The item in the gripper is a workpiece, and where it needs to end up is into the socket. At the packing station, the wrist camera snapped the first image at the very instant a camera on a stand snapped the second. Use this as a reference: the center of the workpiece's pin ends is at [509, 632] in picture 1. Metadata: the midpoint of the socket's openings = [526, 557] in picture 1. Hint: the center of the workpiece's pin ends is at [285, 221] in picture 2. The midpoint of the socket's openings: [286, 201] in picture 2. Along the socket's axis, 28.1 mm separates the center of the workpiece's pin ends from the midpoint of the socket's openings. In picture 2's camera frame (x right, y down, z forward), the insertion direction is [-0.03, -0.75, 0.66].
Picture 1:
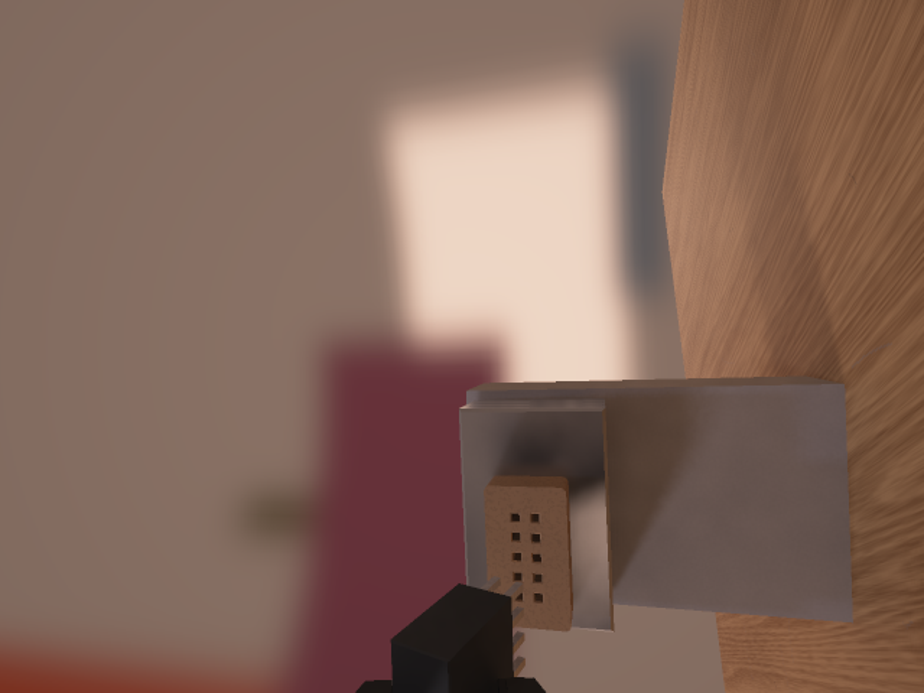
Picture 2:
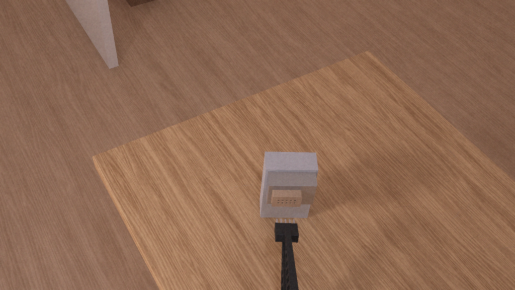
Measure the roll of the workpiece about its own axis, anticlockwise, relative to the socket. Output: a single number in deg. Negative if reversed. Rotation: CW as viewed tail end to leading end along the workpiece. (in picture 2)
-1
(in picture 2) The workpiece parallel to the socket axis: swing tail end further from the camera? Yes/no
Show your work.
Leading end at [285, 221]
10 mm back along its center line: [285, 226]
If it were straight, that would be at [285, 228]
The difference has a component of 1.3 px nearer to the camera
At about 0.46 px/mm, that's 1.3 / 0.46 = 2.8 mm
Its tail end leans asin(2.8 / 10) = 16° that way, so its leading end points further from the camera
So: Yes
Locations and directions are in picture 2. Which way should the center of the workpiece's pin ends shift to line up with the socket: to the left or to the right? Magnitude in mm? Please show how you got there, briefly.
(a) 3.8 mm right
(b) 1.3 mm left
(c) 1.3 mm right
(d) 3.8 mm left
Leading end at [285, 221], socket at [286, 201]
Gap along the axis ≈ 28.1 mm
Pushed straight in, it lands at [283, 201]
Its miss has a component of 3.1 px to the left
Scale that way ≈ 0.81 px/mm
Offset = 3.1 / 0.81 = 3.8 mm
So: a
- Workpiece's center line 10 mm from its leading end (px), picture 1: [486, 659]
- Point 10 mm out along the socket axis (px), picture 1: [521, 574]
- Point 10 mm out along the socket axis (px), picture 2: [287, 208]
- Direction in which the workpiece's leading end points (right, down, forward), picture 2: [-0.03, -0.53, 0.85]
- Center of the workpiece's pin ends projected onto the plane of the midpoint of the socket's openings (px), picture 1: [527, 572]
